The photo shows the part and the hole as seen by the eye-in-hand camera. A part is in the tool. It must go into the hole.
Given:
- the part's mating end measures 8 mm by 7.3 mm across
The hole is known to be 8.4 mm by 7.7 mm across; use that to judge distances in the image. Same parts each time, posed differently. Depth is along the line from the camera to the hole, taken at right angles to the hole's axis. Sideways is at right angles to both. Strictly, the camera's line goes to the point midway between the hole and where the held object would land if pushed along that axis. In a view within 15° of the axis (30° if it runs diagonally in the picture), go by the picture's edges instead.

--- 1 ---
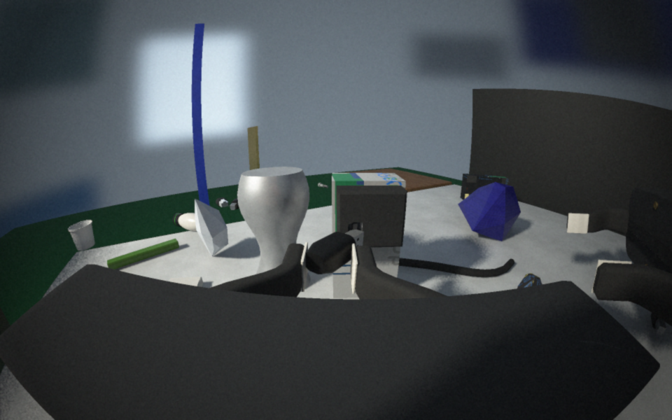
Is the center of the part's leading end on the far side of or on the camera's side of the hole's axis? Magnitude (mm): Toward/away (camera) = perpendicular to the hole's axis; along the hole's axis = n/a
1.3 mm to the camera's side
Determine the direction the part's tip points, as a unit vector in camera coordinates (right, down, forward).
[0.56, -0.21, 0.80]
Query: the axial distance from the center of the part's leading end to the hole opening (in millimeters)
13.1

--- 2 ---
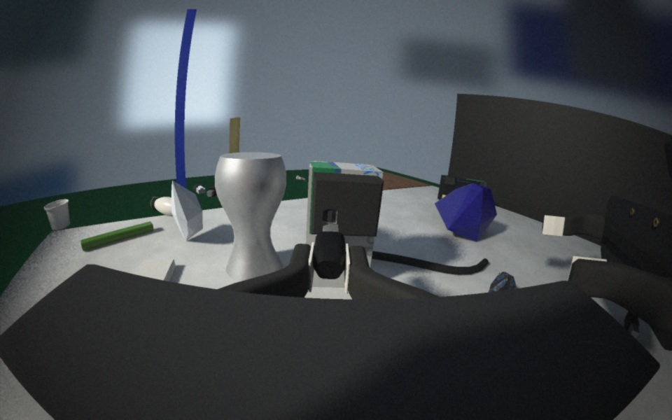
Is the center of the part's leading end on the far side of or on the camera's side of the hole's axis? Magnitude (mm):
3.1 mm to the far side
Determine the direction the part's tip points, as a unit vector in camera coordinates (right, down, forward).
[-0.01, -0.36, 0.93]
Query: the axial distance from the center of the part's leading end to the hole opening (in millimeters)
12.7

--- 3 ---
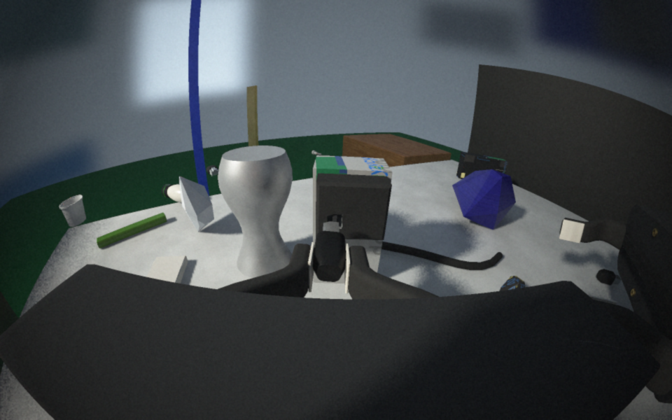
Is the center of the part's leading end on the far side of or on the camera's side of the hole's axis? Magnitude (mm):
0.4 mm to the camera's side
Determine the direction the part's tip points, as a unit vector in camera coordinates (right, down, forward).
[0.00, -0.45, 0.89]
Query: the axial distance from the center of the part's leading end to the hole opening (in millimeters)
7.7

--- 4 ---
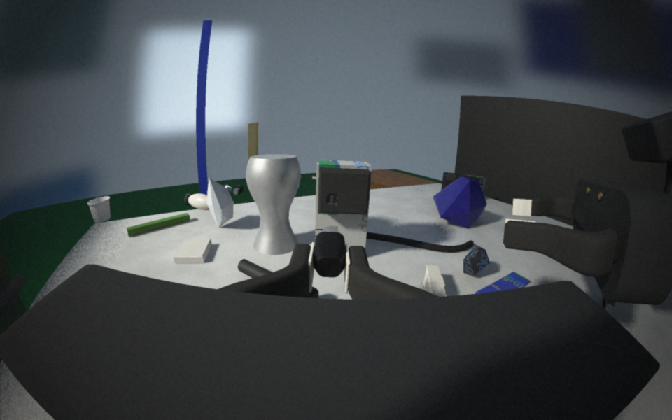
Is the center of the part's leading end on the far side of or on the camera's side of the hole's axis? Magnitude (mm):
0.0 mm
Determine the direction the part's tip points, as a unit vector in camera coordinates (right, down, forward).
[-0.01, -0.31, 0.95]
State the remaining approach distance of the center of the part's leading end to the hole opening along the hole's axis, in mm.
Unclear from this far: roughly 55 to 74 mm. A closer look would settle it.

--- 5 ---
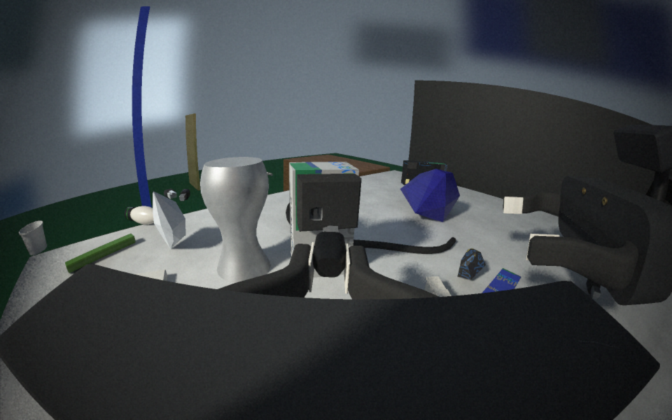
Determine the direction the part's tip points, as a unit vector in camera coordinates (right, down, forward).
[-0.01, -0.31, 0.95]
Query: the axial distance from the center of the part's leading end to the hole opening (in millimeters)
27.9

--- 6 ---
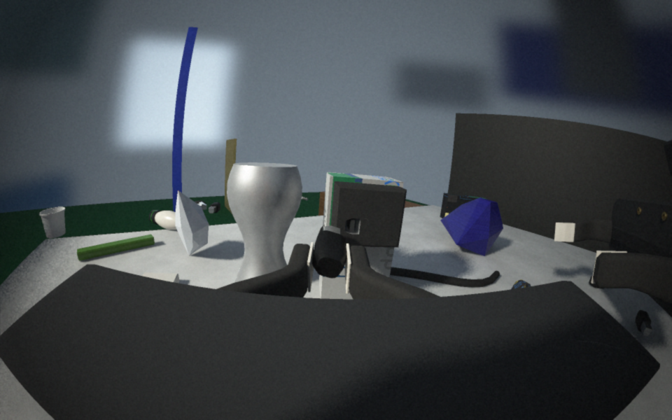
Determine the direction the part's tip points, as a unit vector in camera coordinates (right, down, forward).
[-0.01, -0.31, 0.95]
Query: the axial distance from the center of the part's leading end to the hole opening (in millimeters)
4.6

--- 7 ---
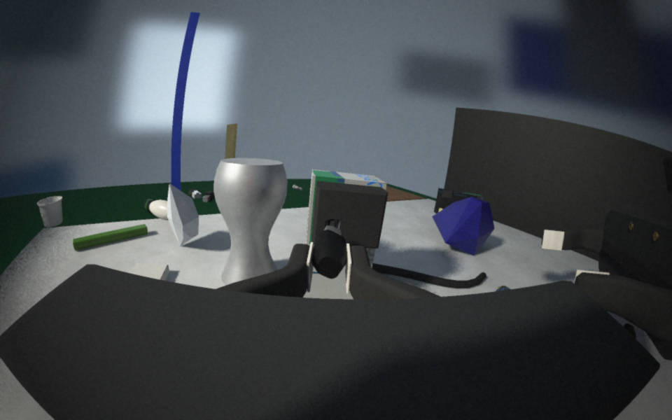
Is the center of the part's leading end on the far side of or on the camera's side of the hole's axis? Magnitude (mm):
0.3 mm to the far side
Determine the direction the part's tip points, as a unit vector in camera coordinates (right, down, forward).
[-0.01, -0.31, 0.95]
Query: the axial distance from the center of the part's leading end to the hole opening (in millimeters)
7.7

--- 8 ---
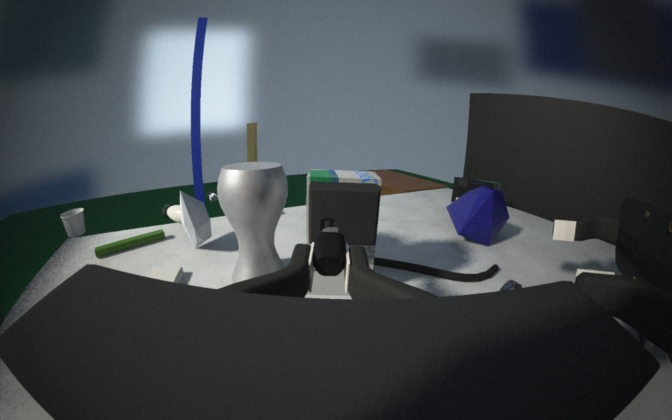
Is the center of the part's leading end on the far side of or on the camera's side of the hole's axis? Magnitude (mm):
0.4 mm to the far side
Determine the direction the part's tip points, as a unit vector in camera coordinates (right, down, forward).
[-0.01, -0.27, 0.96]
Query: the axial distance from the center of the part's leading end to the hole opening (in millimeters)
10.3
